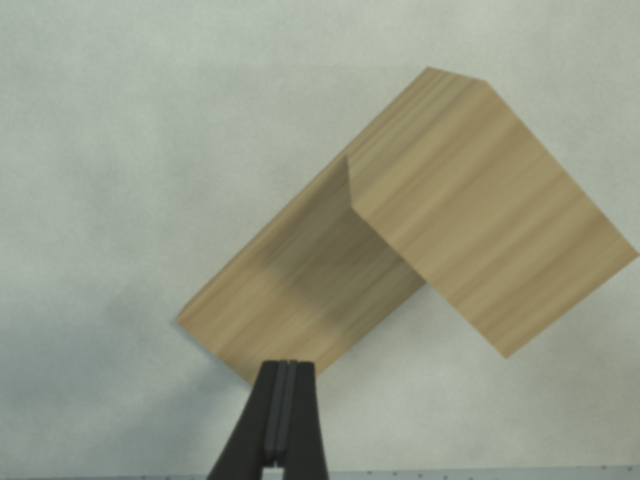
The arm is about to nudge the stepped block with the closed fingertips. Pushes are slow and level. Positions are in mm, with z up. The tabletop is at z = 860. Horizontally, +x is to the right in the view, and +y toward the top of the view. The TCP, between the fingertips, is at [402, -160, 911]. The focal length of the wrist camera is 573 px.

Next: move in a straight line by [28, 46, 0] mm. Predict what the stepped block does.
It slides, and turns clockwise by about 10° (seen from above).

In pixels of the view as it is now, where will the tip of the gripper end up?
[408, 191]

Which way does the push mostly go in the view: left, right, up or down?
up

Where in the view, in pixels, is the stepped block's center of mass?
[409, 220]

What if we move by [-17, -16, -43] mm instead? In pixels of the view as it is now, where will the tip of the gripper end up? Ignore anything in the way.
[248, 340]

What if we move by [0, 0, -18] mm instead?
[294, 332]
